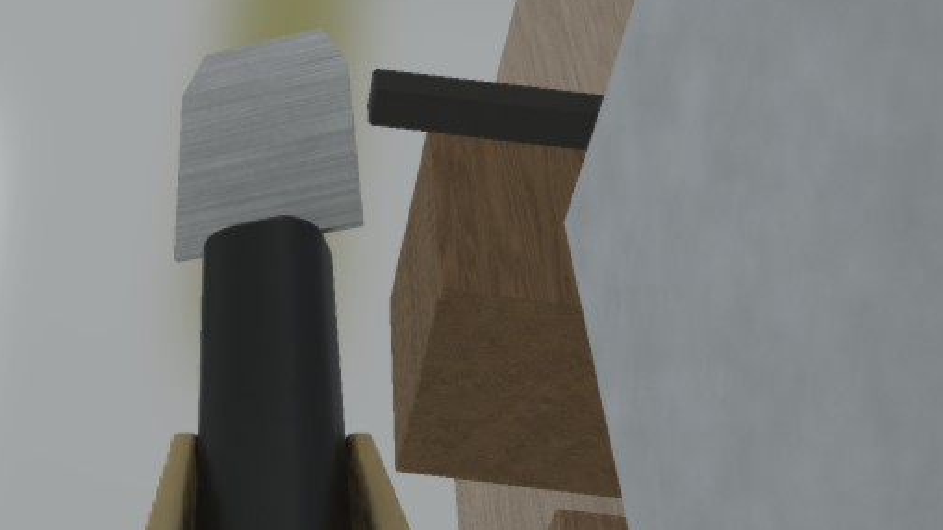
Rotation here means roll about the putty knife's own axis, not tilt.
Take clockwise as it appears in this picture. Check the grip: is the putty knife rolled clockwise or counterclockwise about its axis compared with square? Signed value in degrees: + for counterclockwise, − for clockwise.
18
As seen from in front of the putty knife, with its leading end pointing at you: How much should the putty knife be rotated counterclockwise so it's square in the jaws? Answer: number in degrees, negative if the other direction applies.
18
